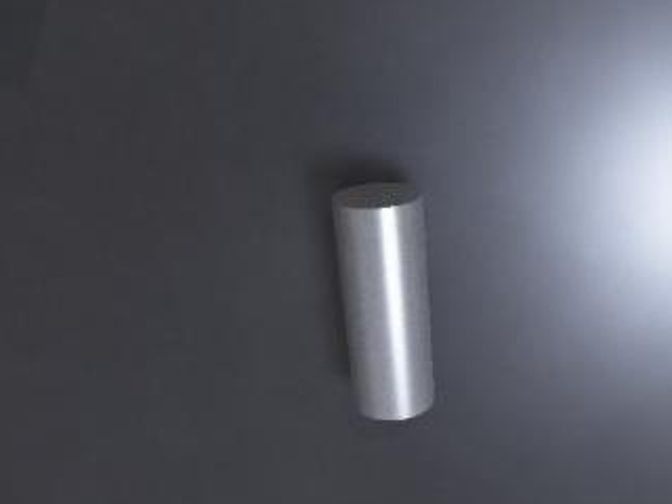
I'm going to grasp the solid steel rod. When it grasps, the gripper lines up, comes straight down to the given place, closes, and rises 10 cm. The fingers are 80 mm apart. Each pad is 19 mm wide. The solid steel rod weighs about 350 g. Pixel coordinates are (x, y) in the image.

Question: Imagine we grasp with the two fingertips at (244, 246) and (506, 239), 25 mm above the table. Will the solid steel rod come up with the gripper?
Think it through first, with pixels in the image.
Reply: Way in: clear.
The fingers overlap it by 3 mm from their tips.
They meet a corner or a slope.
That's too steep for friction to hold.
Answer: No
